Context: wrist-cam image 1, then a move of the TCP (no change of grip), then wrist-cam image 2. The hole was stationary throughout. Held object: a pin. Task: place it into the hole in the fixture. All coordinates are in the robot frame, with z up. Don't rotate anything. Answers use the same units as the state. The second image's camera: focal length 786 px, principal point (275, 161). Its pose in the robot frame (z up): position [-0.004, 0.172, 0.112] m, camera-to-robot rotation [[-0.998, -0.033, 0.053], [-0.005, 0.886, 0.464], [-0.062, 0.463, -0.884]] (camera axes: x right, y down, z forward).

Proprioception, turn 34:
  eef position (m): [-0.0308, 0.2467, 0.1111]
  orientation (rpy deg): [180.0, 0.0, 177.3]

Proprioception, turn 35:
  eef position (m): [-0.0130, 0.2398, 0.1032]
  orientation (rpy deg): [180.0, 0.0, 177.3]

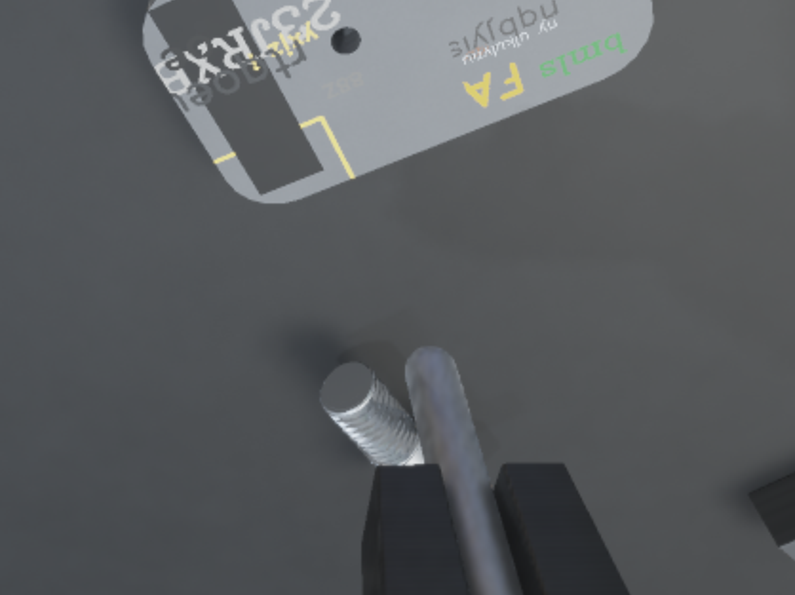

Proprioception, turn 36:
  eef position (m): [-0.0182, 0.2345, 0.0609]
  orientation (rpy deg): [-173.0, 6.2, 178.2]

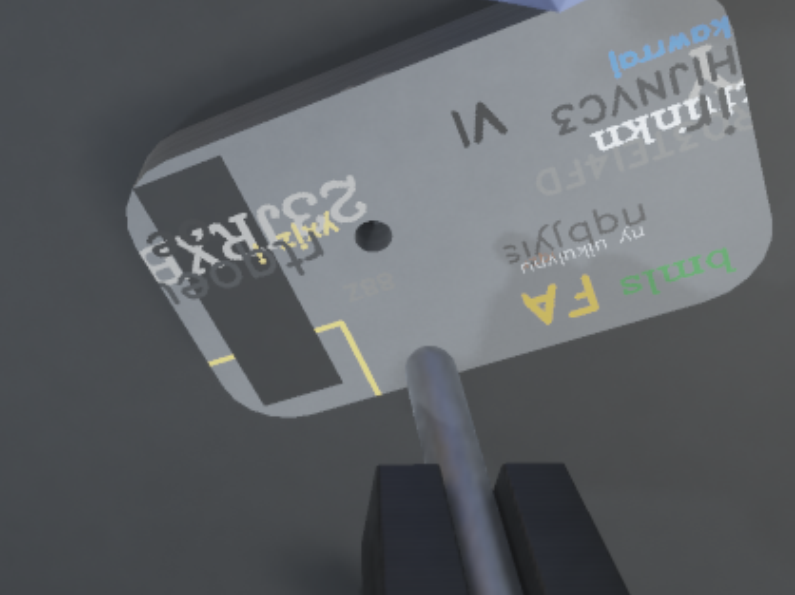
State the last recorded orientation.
[-173.0, 6.2, 178.2]
